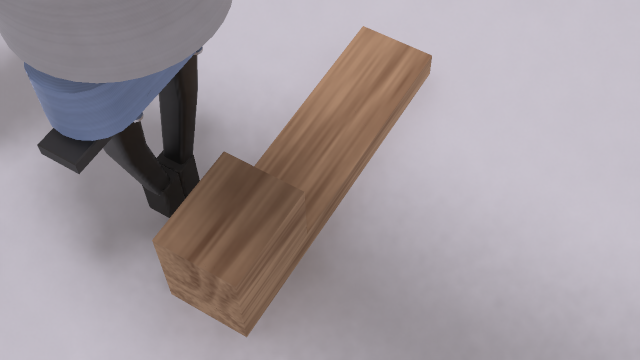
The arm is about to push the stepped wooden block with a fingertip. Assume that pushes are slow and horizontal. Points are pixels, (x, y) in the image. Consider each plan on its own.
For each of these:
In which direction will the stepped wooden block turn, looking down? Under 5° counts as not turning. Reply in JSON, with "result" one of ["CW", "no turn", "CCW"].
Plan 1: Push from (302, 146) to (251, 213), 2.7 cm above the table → {"result": "no turn"}
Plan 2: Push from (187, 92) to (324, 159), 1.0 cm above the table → {"result": "CW"}
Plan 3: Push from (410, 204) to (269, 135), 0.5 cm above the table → {"result": "CCW"}
